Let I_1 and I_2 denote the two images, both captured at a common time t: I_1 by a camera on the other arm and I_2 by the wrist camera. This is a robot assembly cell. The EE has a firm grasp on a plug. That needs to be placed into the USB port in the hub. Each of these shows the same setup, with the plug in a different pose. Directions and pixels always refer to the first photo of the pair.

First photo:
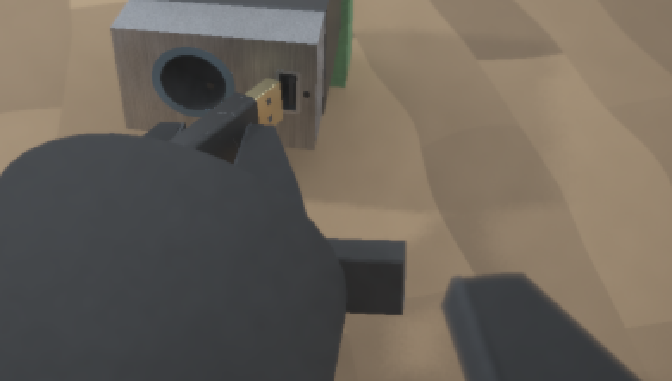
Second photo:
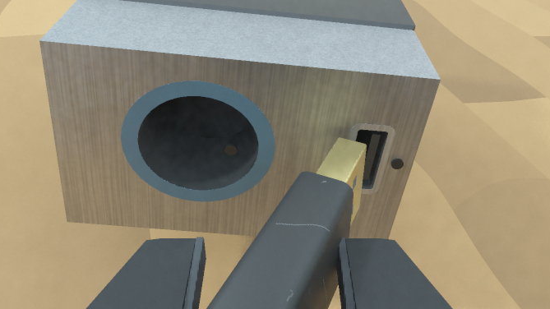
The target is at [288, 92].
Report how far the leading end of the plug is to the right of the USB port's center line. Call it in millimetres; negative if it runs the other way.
-3.0

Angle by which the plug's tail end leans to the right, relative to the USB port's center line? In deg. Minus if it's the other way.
-25

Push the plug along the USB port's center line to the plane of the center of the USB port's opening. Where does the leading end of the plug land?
[277, 91]

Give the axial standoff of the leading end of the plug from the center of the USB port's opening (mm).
3.1 mm

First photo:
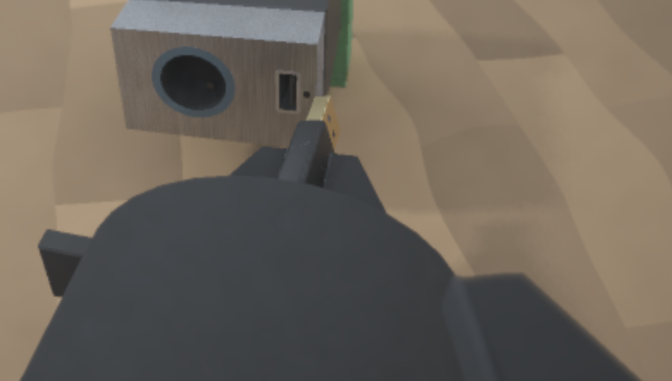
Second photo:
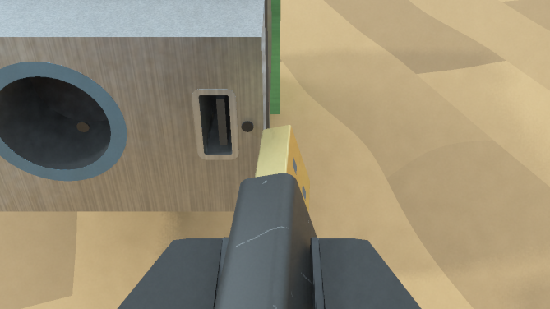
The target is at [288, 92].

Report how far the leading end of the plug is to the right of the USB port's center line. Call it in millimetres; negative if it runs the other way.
11.8

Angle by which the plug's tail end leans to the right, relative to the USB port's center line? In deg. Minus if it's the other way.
-5

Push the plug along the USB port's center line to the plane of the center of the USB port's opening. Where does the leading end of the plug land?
[330, 101]

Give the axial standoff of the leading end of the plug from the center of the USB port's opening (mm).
5.4 mm

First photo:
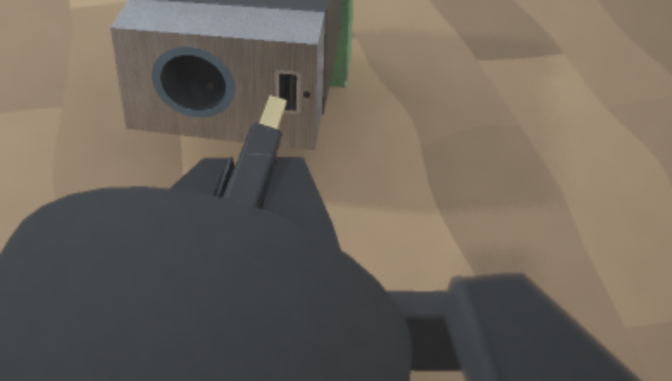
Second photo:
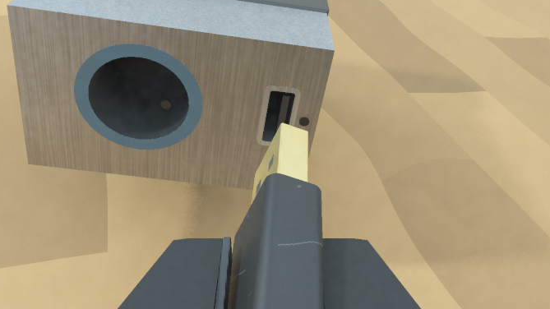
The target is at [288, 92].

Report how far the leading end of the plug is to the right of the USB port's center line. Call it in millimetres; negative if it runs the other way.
-2.0

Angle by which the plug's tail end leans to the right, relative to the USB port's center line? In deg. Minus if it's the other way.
-2

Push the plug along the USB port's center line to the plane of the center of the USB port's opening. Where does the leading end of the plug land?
[285, 72]

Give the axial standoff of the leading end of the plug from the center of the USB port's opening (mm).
18.4 mm
